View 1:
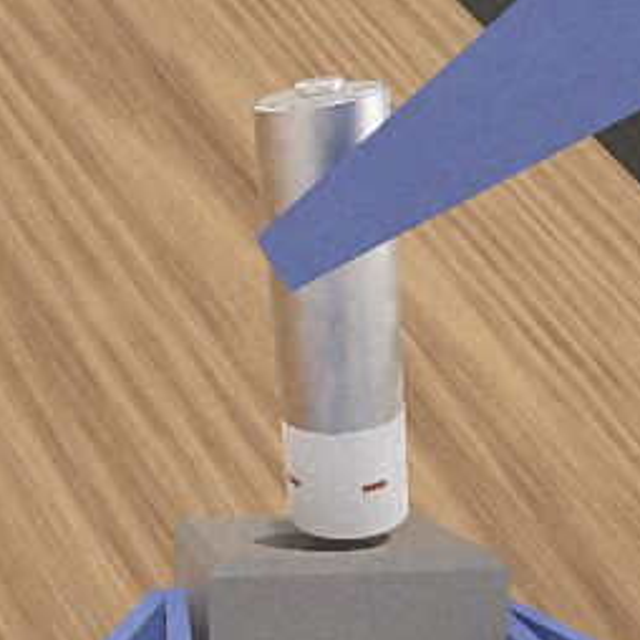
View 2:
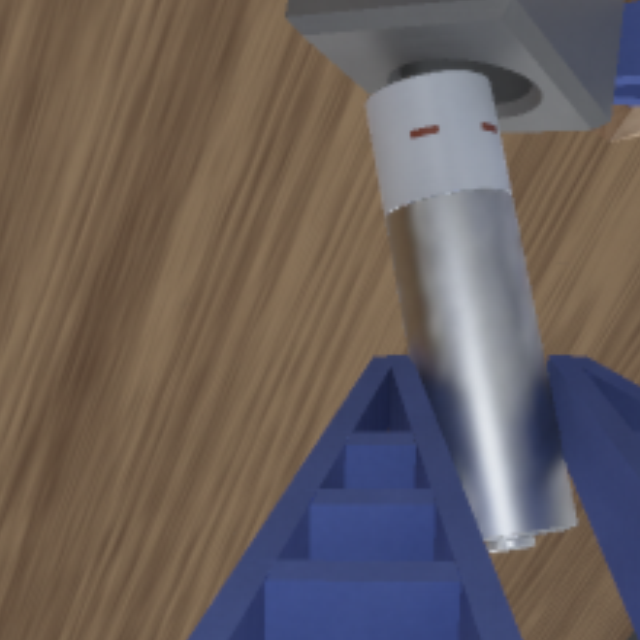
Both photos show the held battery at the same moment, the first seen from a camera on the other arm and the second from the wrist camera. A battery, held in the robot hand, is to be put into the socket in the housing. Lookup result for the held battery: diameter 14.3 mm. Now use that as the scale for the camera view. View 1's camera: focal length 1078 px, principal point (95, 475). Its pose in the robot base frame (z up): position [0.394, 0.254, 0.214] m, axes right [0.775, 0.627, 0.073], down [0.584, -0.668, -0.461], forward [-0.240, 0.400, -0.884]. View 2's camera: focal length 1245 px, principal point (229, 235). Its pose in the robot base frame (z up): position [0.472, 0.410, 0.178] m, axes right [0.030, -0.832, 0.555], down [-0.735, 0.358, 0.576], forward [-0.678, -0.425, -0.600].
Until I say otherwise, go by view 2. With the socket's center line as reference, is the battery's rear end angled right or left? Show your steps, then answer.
Tip at (426, 91)
50 mm back along its center line: (509, 536)
If it were straight, that would be at (360, 533)
The difference has a component of 149.3 px right
At about 9.7 px/mm, that's 149.3 / 9.7 = 15.4 mm
Its rear end leans asin(15.4 / 50) = 18° that way, so its tip points left
Final answer: right
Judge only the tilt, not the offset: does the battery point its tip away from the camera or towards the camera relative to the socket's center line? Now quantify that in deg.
towards, 2°
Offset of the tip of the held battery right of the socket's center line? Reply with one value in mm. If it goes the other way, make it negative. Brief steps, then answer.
Tip at (426, 91), socket at (463, 90)
Gap along the axis ≈ 2.1 mm
Pushed straight in, it lands at (429, 74)
Its miss has a component of 36.5 px left
Scale that way ≈ 8.72 px/mm
Offset = 36.5 / 8.72 = 4.2 mm
Final answer: -4.2
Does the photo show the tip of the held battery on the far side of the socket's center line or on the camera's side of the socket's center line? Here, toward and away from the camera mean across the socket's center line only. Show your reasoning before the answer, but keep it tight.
View 2: tip at (426, 91), socket at (463, 90)
View 1: tip at (348, 513), socket at (314, 534)
Let g be the gap along the axis, d the offset away from view 2's camera, and s the offset to the right in view 2
s ≈ -4.2 mm
In view 2 it looks 0.6 mm out along the axis: 0.93 g + 0.37 d + 0.01 s = 0.6
In view 1 it looks 4.1 mm across the axis (right is positive): -0.99 d - 0.17 s = 4.1
Solving: g = 2.1 mm, d = -3.4 mm
Final answer: camera's side
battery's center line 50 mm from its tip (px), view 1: (319, 92)
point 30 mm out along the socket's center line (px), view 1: (319, 284)
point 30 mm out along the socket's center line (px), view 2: (428, 340)
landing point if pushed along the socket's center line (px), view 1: (348, 529)
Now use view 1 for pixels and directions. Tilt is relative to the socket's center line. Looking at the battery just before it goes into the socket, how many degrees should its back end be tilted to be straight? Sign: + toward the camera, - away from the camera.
-17°
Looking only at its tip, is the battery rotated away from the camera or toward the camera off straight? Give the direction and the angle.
Away from the camera, 17°
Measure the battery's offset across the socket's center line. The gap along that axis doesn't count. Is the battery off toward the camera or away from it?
away
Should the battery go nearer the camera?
Yes
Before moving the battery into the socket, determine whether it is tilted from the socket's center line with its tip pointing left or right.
right
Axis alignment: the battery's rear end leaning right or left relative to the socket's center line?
left
